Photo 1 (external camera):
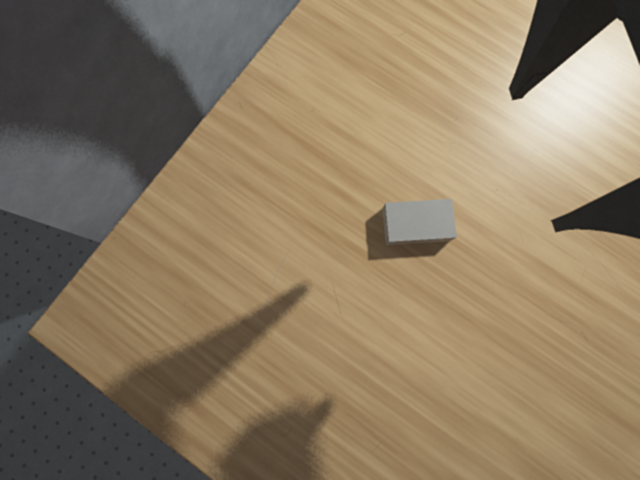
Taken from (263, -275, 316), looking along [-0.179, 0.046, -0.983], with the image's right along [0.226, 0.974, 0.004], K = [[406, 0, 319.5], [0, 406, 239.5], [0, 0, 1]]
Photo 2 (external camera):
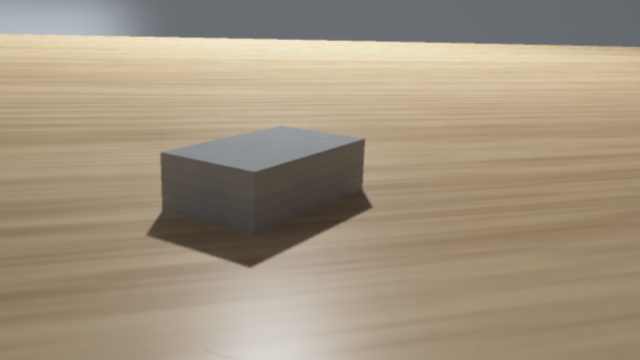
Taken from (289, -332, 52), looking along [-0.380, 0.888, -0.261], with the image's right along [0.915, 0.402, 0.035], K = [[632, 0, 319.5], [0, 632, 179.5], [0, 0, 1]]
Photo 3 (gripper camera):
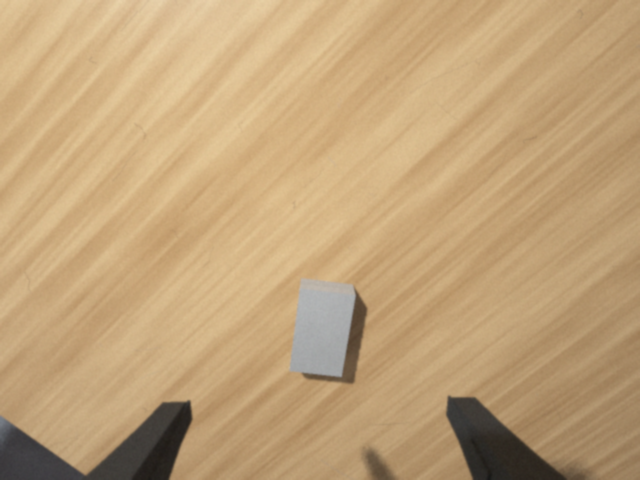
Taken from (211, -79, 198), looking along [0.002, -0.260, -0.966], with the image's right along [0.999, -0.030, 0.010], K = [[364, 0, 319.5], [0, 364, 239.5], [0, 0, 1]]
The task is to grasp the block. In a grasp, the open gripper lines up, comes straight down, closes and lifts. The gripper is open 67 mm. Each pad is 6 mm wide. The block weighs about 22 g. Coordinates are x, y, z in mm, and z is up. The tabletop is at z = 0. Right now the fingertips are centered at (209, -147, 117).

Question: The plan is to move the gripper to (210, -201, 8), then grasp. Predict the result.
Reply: It's held firmly, and lifts cleanly.

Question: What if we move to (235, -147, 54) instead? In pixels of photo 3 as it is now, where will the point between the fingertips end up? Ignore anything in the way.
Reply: (377, 302)

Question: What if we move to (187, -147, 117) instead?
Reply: (233, 410)
